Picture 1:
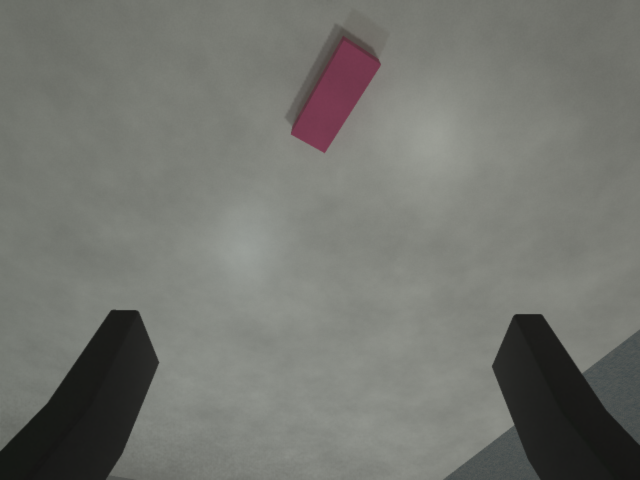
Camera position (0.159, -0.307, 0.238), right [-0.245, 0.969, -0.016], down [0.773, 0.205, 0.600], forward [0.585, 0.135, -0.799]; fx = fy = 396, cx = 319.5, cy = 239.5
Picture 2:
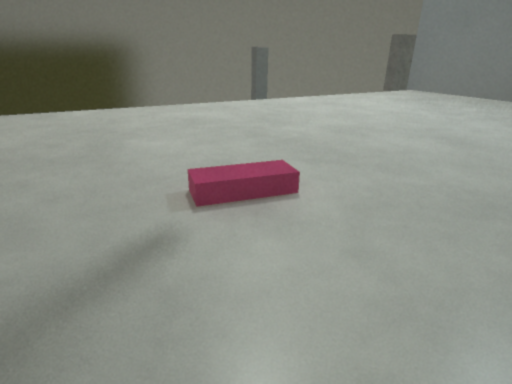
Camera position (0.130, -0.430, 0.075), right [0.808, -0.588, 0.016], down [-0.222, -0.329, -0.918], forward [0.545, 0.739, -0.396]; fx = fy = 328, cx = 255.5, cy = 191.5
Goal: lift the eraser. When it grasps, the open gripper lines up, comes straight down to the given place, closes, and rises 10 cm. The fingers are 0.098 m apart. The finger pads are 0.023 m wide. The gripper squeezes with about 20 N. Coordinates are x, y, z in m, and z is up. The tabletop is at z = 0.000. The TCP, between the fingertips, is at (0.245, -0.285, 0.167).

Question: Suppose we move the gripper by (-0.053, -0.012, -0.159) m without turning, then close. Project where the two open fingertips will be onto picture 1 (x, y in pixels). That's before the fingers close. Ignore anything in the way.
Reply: (235, 26) and (425, 26)

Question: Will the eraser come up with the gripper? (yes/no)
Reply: no

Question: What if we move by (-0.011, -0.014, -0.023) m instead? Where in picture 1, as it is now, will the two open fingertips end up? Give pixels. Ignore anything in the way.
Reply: (129, 249) and (451, 251)

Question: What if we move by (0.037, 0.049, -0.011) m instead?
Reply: (296, 398) and (561, 402)

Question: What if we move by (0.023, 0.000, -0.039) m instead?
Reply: (185, 296) and (436, 299)

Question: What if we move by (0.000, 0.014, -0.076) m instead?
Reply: (245, 206) and (470, 207)
